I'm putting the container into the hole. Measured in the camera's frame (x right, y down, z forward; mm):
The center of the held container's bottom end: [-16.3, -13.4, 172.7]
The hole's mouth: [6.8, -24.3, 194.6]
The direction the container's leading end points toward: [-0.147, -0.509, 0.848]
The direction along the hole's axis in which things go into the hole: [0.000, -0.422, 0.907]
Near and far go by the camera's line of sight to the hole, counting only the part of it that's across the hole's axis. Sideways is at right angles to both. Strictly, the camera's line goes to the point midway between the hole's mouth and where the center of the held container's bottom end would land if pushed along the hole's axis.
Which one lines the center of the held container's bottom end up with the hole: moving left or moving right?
right
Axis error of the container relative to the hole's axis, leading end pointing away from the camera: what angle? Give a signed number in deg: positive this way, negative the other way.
-5
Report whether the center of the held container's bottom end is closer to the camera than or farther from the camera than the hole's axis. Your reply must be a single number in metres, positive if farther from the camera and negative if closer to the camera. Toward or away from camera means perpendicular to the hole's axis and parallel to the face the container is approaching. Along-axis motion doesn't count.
+0.0025
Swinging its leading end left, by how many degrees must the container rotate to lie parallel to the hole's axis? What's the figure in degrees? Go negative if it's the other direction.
-9
